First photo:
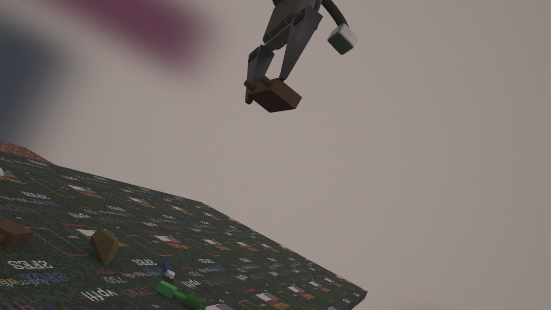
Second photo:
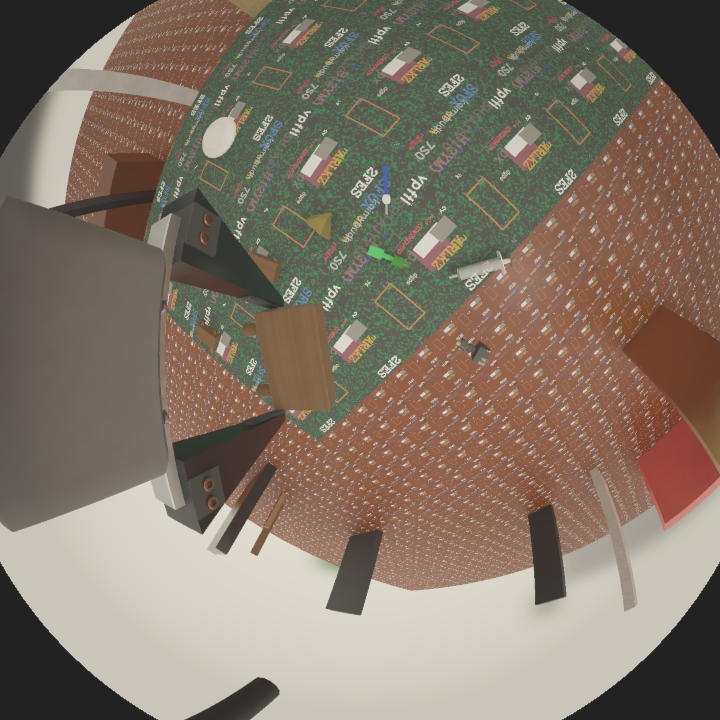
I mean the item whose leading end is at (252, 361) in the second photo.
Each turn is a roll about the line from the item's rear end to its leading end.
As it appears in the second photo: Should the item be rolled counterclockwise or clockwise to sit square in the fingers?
Clockwise
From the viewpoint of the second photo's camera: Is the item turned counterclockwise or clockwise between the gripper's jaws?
Counterclockwise
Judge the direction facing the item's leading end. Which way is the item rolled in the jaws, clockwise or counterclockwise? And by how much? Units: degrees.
Clockwise, 19.3°
